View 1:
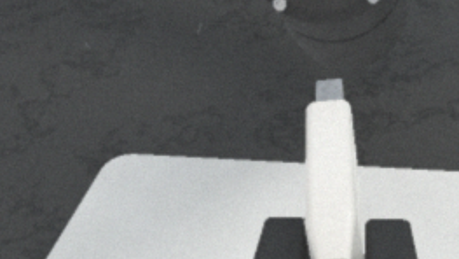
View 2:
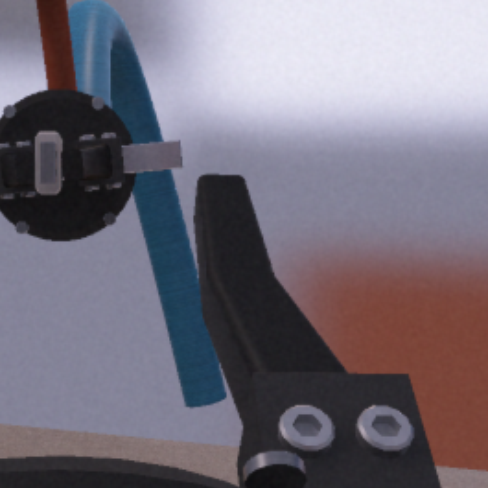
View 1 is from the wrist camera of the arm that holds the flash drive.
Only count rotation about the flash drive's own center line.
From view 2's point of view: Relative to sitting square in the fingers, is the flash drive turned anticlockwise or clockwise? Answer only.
clockwise
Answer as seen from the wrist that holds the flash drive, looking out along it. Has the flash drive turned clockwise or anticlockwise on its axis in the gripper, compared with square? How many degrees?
anticlockwise, 6 degrees
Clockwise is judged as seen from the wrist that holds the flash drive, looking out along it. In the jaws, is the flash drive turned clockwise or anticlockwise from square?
anticlockwise
